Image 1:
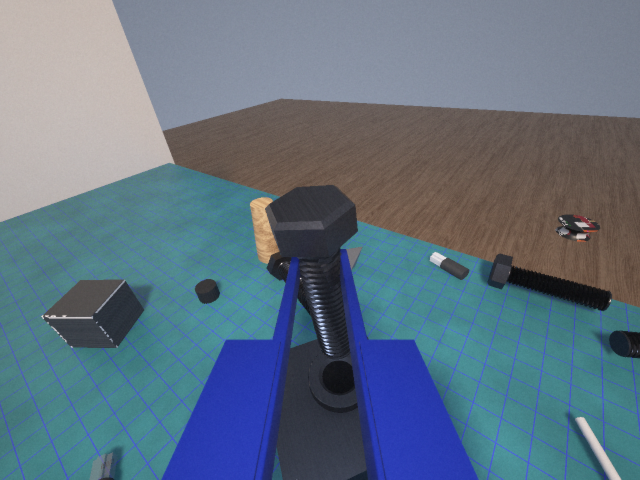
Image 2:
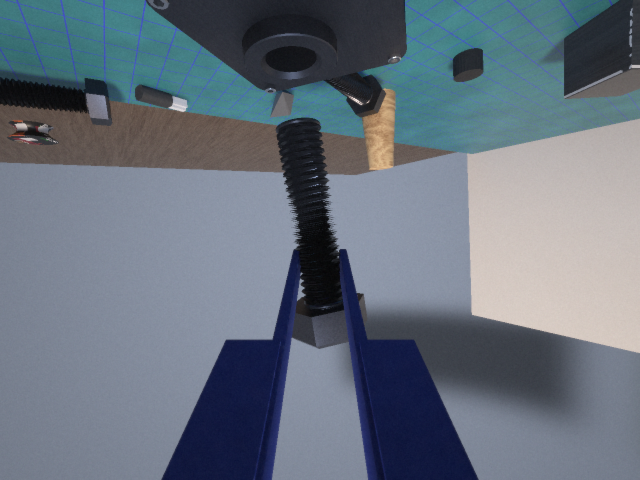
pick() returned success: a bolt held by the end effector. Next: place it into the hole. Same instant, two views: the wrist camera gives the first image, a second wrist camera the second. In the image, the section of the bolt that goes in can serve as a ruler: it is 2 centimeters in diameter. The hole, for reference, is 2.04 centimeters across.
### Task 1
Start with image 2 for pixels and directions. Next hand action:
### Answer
Swing the bolt's rear end 5° left, pivoting on its tip. Shift the bolt 1 mm left and 5 mm towards the camera. Then guide it straight in.

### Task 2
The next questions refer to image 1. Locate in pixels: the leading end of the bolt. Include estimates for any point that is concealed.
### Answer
(336, 344)

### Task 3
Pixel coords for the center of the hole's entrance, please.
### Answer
(339, 374)

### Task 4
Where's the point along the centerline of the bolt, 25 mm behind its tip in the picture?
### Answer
(330, 315)

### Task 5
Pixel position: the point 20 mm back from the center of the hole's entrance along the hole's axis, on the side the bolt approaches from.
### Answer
(337, 354)

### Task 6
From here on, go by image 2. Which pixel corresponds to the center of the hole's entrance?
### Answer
(291, 64)

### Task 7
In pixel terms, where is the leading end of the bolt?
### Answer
(297, 125)

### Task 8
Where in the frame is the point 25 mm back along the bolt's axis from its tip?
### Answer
(307, 184)

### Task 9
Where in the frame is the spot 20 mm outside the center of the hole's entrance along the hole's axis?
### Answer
(295, 116)

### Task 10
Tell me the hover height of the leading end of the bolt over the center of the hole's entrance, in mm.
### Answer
22

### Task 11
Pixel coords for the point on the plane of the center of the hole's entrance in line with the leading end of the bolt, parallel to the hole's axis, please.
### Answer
(293, 71)

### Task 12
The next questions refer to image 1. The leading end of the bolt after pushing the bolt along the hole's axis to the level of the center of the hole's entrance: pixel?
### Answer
(338, 366)

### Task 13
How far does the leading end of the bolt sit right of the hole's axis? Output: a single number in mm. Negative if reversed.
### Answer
0
